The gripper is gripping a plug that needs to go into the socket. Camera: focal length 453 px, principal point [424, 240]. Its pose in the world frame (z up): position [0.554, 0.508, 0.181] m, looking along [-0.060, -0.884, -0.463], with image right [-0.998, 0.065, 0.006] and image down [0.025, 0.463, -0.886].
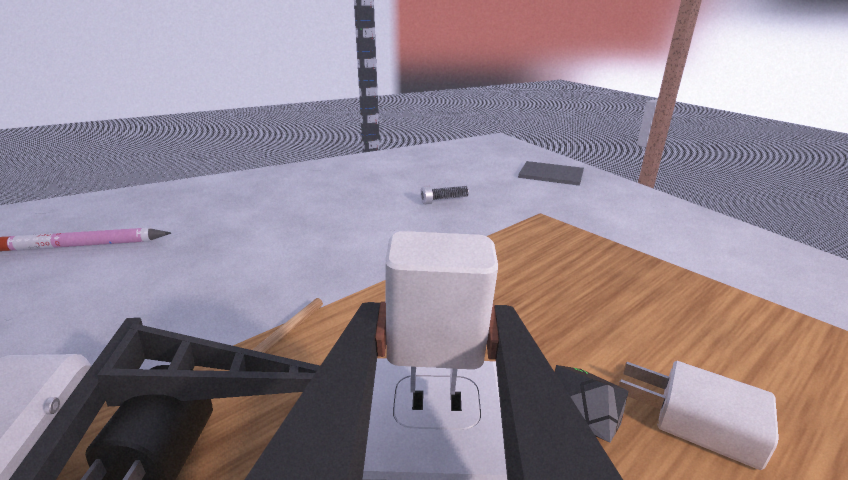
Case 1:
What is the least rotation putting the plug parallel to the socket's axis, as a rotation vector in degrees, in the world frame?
[4, 1, 0]
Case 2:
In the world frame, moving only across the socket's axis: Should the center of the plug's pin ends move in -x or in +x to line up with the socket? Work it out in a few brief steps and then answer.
Move right ≈ 1.5 mm, along [-0.99, 0.10, 0.00]
Move away from the camera ≈ 0.7 mm, along [-0.10, -0.99, 0.00]
x: 1.5 × -0.99 + 0.7 × -0.1 = -1.6 mm
Answer: -x
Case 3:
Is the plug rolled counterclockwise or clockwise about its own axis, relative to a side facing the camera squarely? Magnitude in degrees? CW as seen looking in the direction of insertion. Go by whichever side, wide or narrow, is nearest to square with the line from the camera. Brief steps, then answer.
Across its leading end, its midline runs from [410, 385] to [454, 387]
Square to the camera, that would run from [410, 384] to [454, 388]
So it's rolled about 2° counterclockwise
Answer: counterclockwise, 2 degrees
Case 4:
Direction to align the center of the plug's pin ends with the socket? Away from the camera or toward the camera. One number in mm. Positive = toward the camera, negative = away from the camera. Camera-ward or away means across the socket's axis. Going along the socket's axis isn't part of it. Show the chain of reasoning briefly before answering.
Leading end at [432, 386], socket at [436, 400]
Gap along the axis ≈ 7.0 mm
Pushed straight in, it lands at [432, 401]
Its miss has a component of 1.6 px toward the camera
Scale that way ≈ 2.34 px/mm
Offset = 1.6 / 2.34 = 0.7 mm
Answer: -0.7
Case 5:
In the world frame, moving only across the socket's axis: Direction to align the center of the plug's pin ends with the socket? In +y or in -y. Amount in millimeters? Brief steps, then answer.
Move right ≈ 1.5 mm, along [-0.99, 0.10, 0.00]
Move away from the camera ≈ 0.7 mm, along [-0.10, -0.99, 0.00]
y: 1.5 × 0.1 + 0.7 × -0.99 = -0.5 mm
Answer: -y, 0.5 mm
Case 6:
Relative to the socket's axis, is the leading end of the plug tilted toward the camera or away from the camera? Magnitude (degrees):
away, 4 degrees
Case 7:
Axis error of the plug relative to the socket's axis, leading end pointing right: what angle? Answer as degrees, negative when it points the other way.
-2
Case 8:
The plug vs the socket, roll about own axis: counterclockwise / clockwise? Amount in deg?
0 degrees
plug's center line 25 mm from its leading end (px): [436, 329]
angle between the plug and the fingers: 94 degrees
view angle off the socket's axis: 43 degrees
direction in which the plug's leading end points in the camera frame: [-0.04, 0.85, 0.53]
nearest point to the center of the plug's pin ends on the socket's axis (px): [437, 384]
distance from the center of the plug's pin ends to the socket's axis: 1.7 mm
